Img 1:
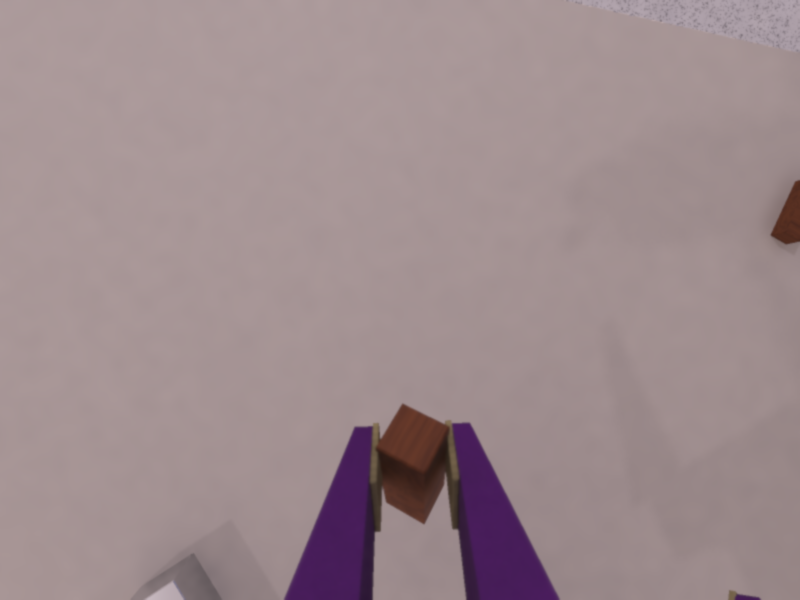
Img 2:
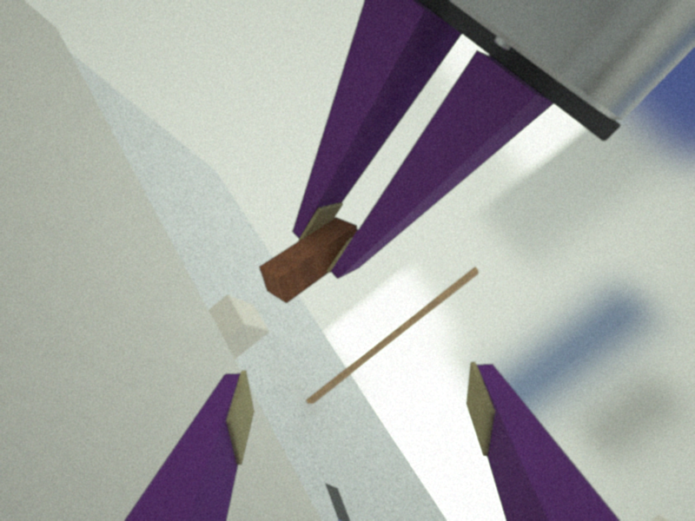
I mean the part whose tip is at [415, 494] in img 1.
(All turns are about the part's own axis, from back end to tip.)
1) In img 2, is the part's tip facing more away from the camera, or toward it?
Toward
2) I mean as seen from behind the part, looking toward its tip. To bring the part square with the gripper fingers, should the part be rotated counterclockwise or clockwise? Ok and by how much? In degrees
Counterclockwise, 31 degrees
